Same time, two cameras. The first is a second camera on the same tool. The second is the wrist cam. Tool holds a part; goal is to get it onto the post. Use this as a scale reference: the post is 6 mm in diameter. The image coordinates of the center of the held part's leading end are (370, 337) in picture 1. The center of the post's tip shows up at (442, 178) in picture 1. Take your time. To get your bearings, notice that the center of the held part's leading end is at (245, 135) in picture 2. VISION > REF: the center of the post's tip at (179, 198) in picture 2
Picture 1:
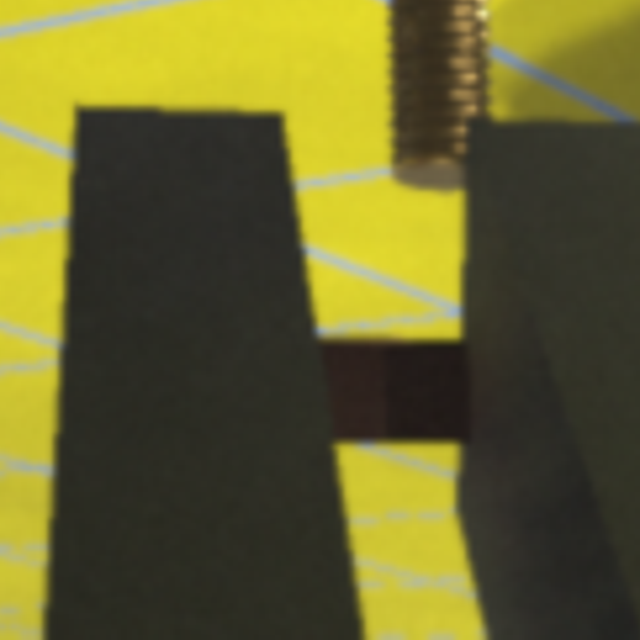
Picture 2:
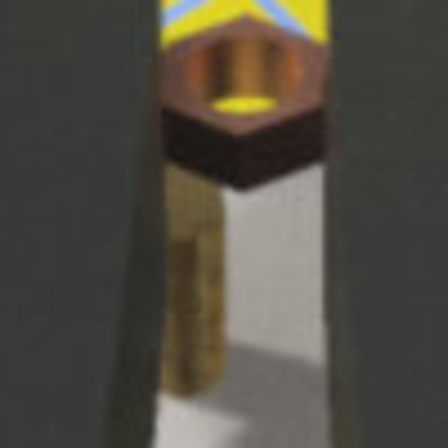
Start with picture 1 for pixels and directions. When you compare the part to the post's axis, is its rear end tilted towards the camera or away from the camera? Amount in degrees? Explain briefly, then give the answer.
If it were straight, the part would be seen about 78° from end-on
It's seen about 91° from end-on
Its rear end leans 91 - 78 = 13° away from the camera, so its leading end points towards the camera
So: Away, 13 degrees
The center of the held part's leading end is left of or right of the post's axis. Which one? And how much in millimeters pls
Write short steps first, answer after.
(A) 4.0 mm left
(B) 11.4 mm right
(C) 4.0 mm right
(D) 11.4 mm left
Leading end at (370, 337), post at (442, 178)
Gap along the axis ≈ 8.9 mm
Pushed straight on, it lands at (368, 169)
Its miss has a component of 73.6 px left
Scale that way ≈ 18.28 px/mm
Offset = 73.6 / 18.28 = 4.0 mm
So: A
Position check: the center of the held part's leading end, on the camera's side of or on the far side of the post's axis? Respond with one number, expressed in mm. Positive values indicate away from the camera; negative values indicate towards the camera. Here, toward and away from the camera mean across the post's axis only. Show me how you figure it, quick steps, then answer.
Picture 1: leading end at (370, 337), post at (442, 178)
Picture 2: leading end at (245, 135), post at (179, 198)
Let g be the gap along the axis, d the offset away from picture 1's camera, and s the offset to the right in picture 1
s ≈ -4.0 mm
In picture 1 it looks 8.1 mm out along the axis: 0.97 g + 0.26 d = 8.1
In picture 2 it looks 3.7 mm out along the axis: 0.55 g + 0.83 d - 0.05 s = 3.7
Solving: g = 8.8 mm, d = -1.6 mm
So: -1.6
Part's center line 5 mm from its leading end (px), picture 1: (373, 438)
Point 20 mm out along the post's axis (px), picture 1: (452, 571)
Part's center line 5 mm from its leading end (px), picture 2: (243, 73)
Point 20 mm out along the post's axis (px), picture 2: (174, 7)
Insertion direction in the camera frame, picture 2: [-0.01, 0.58, 0.81]
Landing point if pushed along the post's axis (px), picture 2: (244, 214)
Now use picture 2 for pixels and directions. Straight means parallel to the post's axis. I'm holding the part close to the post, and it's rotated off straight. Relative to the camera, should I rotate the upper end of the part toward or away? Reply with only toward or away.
toward
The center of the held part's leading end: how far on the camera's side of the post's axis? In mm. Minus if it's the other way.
+1.3
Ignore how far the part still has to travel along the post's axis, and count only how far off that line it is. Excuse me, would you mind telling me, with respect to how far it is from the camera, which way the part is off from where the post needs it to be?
Too near the camera
